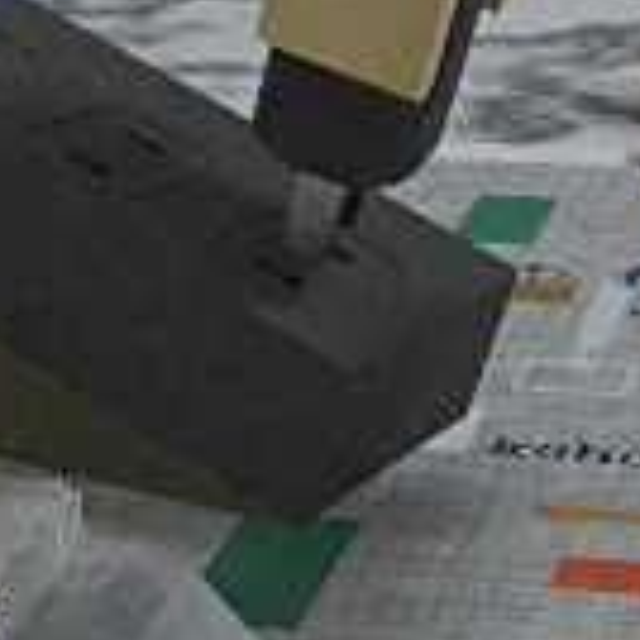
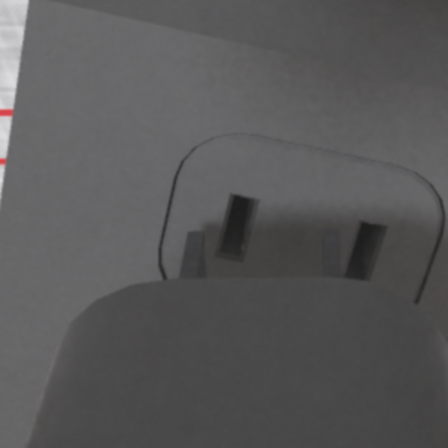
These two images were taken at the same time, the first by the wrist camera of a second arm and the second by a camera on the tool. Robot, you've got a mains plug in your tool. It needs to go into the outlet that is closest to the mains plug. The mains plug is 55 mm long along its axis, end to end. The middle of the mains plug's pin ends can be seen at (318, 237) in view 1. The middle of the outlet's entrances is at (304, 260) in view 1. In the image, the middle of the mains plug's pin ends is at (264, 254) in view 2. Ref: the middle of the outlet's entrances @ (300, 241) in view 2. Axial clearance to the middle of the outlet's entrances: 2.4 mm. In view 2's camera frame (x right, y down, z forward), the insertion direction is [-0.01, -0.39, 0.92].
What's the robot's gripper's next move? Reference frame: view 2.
Twist the mains plug 14 degrees clockwise, as seen from its tail end. Shift the mains plug 3.3 mm right. Then push it straight in.
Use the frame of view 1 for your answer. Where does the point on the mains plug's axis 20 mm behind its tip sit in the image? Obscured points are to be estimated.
(354, 107)
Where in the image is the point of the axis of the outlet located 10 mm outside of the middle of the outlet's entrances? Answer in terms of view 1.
(324, 196)
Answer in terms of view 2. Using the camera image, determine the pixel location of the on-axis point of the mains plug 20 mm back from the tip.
(252, 423)
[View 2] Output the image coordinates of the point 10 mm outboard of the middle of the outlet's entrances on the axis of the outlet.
(296, 311)
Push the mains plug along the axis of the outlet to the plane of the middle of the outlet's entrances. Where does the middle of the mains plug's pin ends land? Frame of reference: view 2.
(266, 239)
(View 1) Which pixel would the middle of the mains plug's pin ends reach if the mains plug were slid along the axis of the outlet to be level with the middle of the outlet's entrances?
(314, 252)
